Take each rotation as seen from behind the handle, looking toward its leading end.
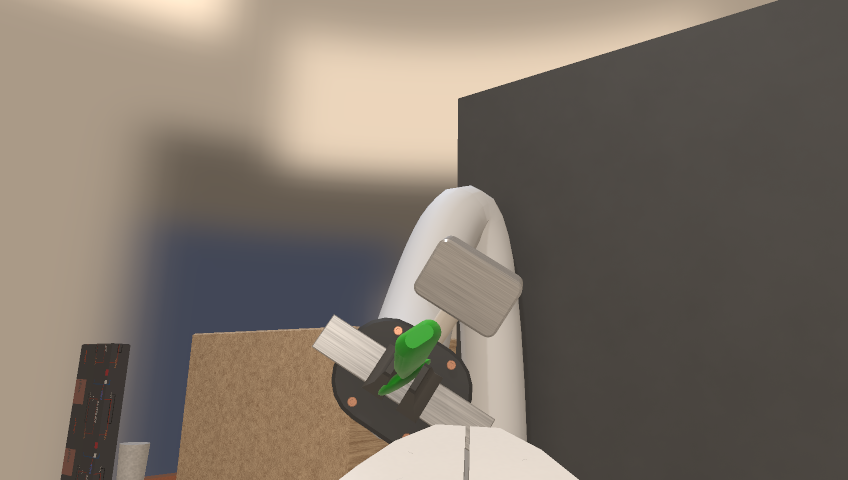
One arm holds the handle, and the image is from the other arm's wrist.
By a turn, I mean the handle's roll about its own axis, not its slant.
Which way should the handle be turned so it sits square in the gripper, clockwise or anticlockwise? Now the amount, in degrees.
24.6 deg clockwise
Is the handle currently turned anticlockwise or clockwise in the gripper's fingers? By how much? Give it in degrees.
24.6 deg anticlockwise
